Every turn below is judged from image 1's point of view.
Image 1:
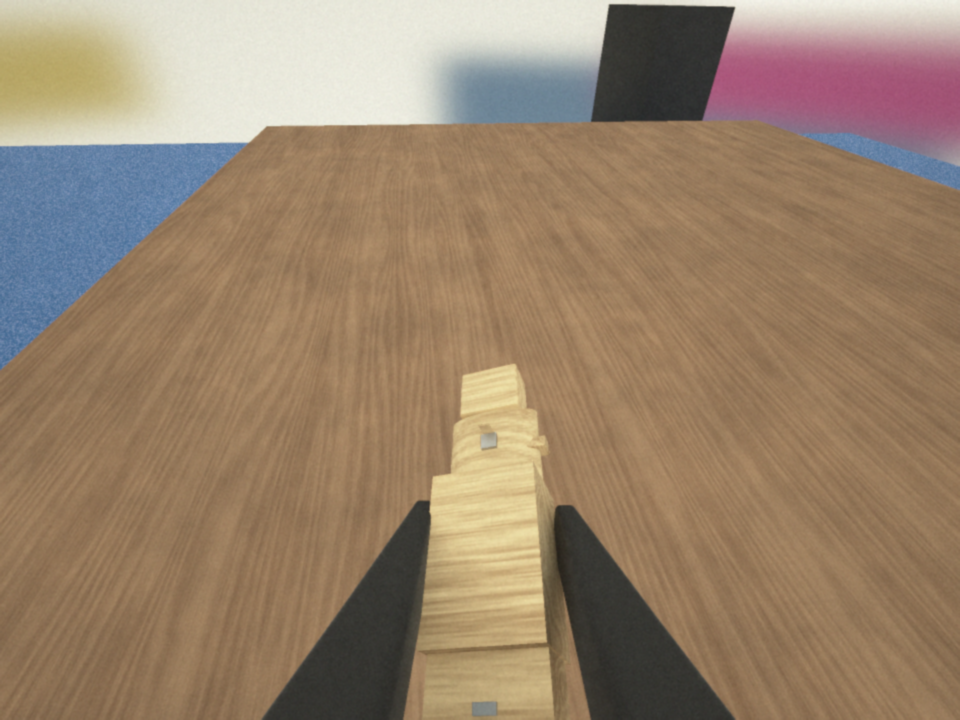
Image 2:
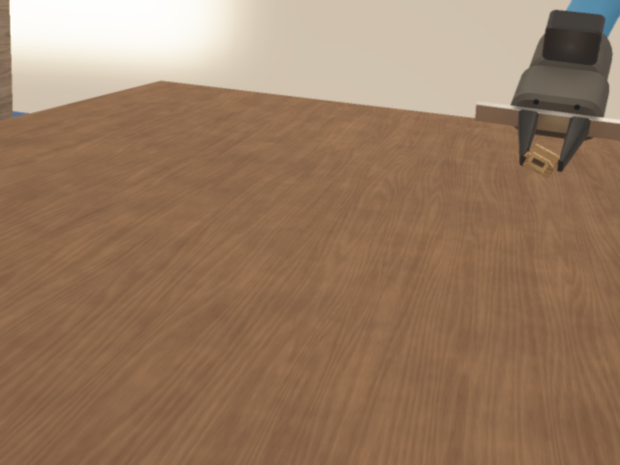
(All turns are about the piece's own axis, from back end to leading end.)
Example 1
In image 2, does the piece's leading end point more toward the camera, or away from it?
toward

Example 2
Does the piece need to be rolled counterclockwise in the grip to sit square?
no

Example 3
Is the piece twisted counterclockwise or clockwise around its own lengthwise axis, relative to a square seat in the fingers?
counterclockwise
